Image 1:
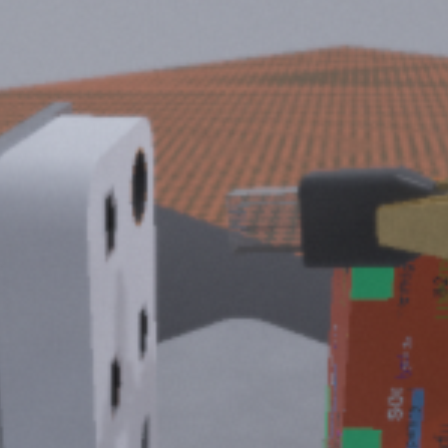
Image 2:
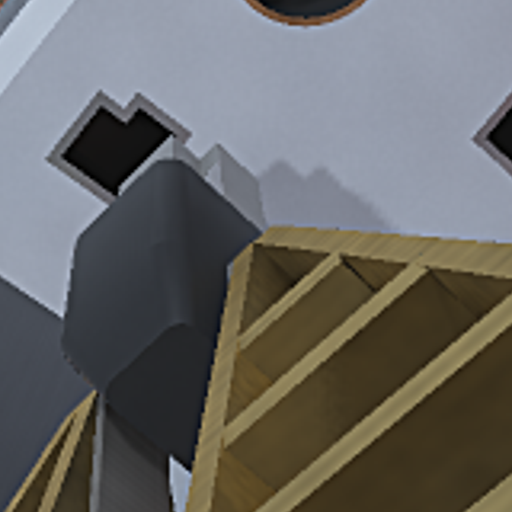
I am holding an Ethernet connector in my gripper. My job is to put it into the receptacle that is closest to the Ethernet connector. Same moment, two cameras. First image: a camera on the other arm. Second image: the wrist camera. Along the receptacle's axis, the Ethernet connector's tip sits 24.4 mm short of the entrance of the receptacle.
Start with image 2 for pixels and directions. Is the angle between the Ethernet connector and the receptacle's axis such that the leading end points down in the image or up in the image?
Up
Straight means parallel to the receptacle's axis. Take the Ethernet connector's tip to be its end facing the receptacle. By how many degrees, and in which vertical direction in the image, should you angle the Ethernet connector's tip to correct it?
4° down
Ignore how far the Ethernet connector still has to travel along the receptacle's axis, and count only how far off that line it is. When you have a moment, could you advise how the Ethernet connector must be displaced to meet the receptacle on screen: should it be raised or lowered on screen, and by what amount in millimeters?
Lowered, 2.7 mm
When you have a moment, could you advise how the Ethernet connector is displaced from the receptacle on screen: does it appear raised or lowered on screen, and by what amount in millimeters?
Raised, 2.7 mm
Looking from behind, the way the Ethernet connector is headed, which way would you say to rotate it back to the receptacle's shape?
Counterclockwise.
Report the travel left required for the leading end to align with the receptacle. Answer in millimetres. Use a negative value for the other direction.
1.8
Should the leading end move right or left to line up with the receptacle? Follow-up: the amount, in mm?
1.8 mm left
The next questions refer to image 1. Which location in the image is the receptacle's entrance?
[109, 223]
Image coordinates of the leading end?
[232, 221]
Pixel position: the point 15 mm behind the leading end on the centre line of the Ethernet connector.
[307, 219]
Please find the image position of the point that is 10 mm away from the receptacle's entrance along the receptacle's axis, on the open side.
[158, 225]
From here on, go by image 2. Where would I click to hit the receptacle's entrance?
[124, 163]
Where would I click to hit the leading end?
[193, 202]
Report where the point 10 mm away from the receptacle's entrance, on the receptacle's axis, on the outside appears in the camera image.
[143, 189]
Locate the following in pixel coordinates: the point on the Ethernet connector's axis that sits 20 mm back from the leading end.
[197, 294]
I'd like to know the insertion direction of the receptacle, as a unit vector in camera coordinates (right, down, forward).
[-0.24, -0.47, 0.85]
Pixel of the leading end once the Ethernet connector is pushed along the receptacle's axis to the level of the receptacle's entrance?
[141, 137]
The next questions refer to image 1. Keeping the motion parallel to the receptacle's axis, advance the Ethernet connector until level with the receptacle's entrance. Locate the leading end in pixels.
[113, 217]
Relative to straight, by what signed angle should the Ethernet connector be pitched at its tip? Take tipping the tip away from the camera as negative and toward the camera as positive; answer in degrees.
+12°
